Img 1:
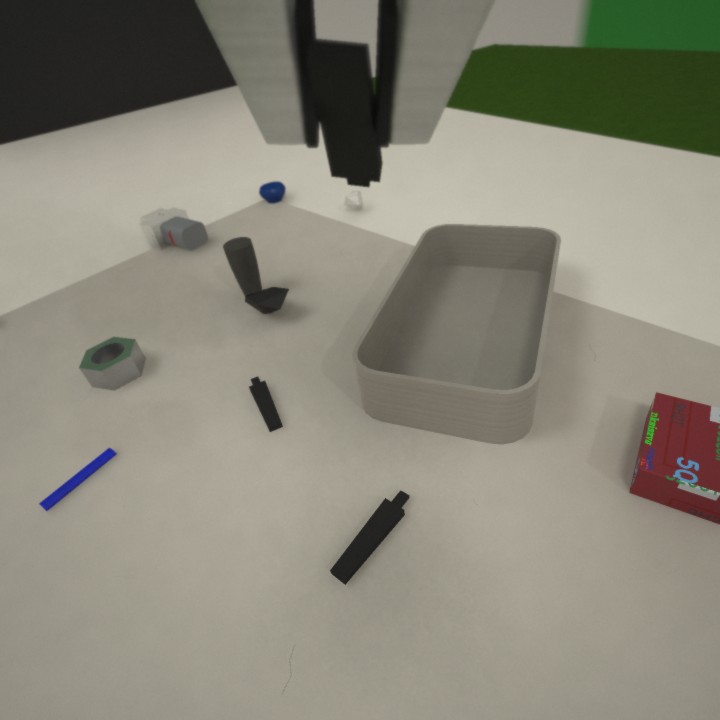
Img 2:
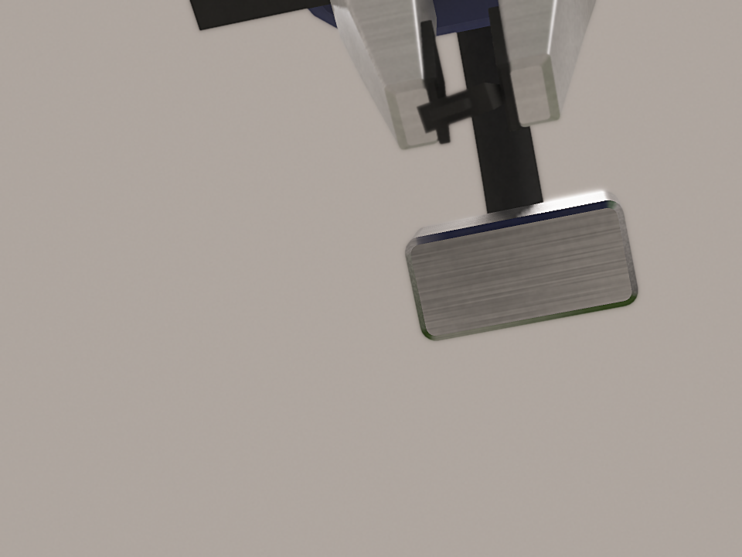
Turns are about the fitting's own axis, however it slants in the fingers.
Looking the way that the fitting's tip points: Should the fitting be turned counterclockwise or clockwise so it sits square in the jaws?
Counterclockwise
